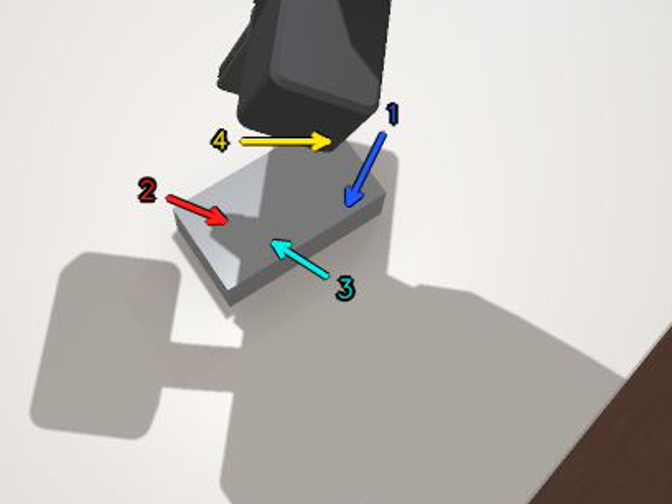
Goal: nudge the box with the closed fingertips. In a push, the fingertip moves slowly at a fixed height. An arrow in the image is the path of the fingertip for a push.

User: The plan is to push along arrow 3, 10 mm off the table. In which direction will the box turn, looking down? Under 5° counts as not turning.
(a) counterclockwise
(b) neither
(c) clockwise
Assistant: c
